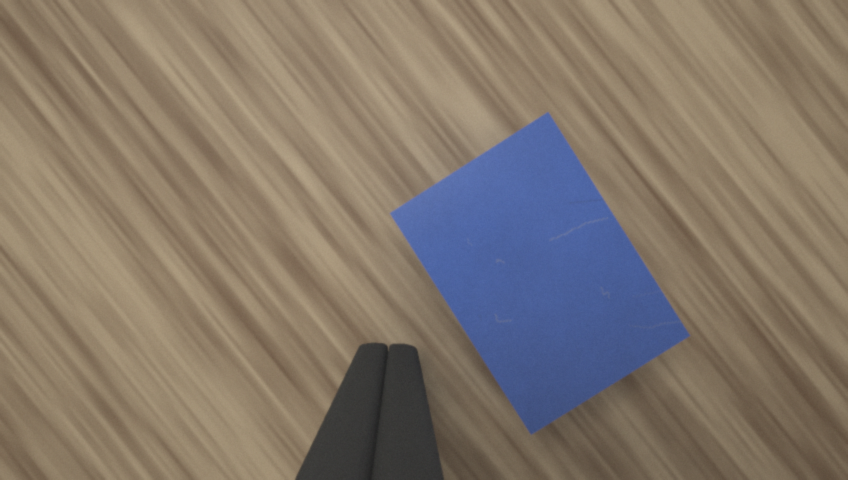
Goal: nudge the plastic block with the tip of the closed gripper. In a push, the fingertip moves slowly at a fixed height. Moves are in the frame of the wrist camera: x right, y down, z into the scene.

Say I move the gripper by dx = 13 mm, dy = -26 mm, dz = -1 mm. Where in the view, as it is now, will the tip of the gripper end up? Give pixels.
(440, 242)

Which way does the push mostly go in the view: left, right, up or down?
up

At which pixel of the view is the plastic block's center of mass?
(529, 270)

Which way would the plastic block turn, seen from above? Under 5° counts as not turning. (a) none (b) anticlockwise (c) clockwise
c

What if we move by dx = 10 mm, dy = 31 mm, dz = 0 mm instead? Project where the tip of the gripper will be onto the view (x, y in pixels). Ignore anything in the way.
(432, 479)

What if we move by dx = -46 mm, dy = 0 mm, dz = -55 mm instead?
(39, 431)
